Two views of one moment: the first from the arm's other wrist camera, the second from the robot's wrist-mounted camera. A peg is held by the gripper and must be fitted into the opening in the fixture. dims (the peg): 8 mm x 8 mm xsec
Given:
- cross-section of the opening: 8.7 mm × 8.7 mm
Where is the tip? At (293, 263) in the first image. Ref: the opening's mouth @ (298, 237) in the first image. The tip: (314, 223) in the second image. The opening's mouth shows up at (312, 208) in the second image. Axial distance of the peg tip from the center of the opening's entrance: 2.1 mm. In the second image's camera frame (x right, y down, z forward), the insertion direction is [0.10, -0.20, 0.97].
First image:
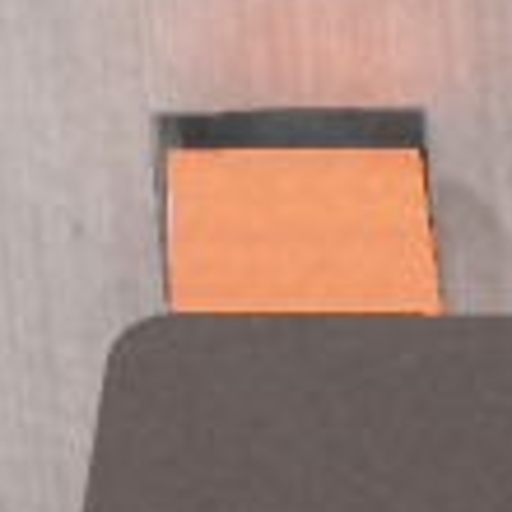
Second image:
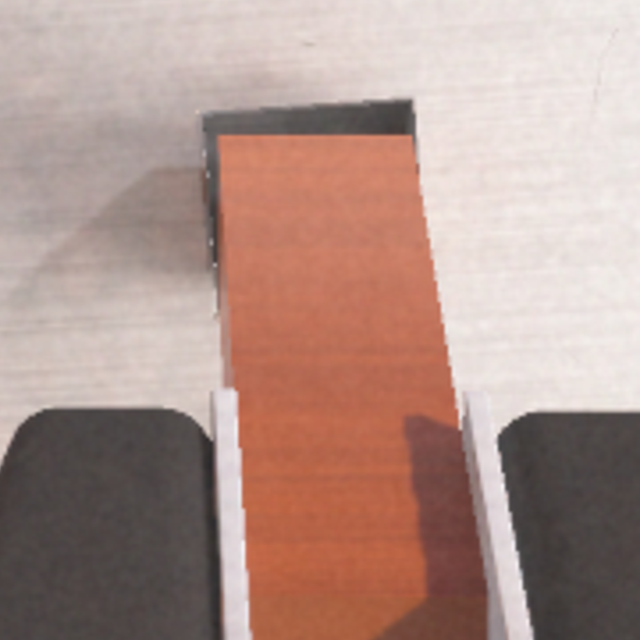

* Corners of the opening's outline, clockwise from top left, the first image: (155, 117), (423, 111), (441, 356), (176, 359)
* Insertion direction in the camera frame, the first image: [0.22, -0.32, 0.92]
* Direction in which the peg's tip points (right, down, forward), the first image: [0.10, -0.32, 0.94]
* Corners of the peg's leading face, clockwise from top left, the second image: (218, 135), (412, 135), (409, 310), (218, 309)
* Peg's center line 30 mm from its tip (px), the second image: (351, 569)
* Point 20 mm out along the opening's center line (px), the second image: (335, 361)
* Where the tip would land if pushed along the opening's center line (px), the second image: (312, 208)
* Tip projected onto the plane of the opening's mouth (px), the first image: (299, 237)
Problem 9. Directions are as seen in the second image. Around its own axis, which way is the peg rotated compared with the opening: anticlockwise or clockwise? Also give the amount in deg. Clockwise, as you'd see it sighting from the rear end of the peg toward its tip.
Clockwise, 4 degrees
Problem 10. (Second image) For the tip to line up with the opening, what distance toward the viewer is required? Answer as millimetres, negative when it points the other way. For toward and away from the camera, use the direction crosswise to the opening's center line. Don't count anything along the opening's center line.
0.0
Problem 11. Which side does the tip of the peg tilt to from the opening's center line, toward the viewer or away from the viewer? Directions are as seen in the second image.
Toward
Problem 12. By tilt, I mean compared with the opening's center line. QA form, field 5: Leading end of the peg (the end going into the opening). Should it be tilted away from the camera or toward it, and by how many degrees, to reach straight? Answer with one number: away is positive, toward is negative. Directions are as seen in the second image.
7°
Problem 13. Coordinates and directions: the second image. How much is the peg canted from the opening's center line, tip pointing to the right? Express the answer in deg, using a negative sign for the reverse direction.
1
